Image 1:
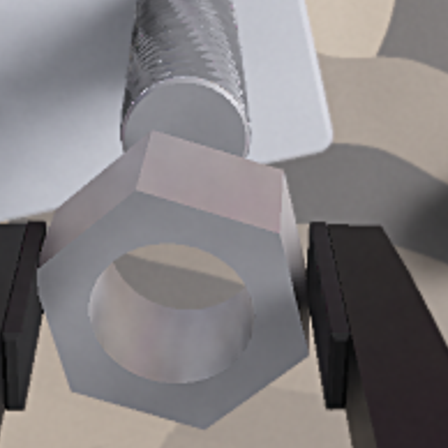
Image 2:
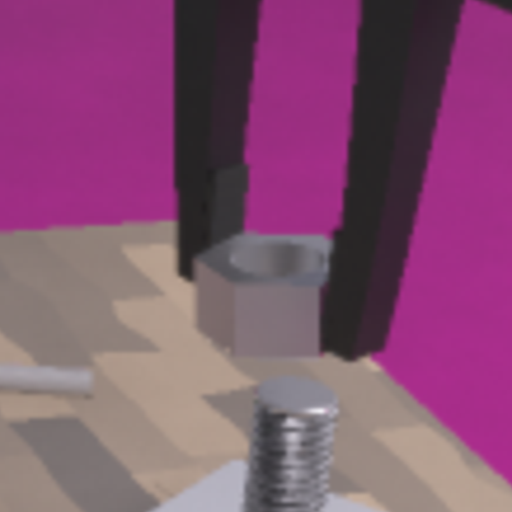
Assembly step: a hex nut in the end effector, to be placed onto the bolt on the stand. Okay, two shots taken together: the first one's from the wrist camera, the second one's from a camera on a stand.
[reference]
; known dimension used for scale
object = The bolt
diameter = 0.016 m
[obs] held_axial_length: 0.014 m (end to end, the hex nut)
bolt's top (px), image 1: (185, 139)
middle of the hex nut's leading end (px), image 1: (184, 245)
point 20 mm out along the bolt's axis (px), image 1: (185, 215)
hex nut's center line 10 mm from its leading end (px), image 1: (175, 295)
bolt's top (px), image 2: (297, 393)
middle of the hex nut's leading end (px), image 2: (278, 331)
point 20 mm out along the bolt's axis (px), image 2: (309, 292)
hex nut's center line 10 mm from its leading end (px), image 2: (278, 278)
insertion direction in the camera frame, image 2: [-0.14, 0.84, 0.52]
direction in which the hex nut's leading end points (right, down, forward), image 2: [-0.03, 0.86, 0.50]
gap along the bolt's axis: 13.9 mm
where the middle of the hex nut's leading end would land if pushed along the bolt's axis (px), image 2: (270, 402)
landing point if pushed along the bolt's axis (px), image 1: (184, 191)
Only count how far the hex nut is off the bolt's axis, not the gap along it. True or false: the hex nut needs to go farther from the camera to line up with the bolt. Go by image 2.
True
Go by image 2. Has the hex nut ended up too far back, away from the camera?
No
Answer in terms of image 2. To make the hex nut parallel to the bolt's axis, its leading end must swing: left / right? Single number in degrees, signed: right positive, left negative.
-6
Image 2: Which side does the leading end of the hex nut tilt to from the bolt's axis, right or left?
right
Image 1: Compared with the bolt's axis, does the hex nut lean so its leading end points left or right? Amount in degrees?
right, 6°
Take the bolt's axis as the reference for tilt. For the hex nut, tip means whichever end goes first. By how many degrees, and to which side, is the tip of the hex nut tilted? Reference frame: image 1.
6° to the right
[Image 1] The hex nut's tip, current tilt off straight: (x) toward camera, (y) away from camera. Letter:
x
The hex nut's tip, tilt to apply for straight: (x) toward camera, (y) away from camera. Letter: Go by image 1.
y
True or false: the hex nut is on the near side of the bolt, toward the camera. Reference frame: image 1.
False
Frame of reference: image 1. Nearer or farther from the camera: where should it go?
nearer
